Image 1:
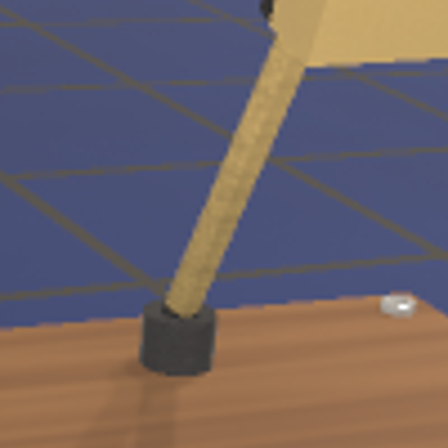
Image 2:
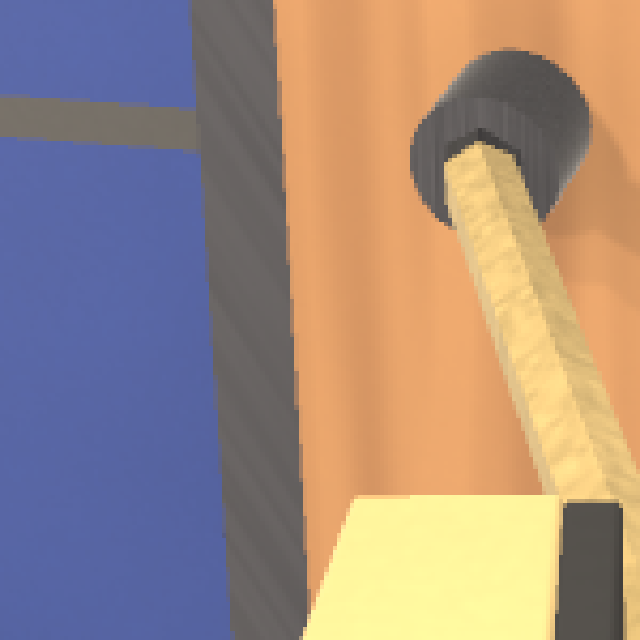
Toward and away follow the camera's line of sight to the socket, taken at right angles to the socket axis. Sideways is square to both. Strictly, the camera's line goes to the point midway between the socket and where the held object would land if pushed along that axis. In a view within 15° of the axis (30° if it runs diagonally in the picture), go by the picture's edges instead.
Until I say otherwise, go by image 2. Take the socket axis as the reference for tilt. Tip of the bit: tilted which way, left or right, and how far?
23.8° to the left
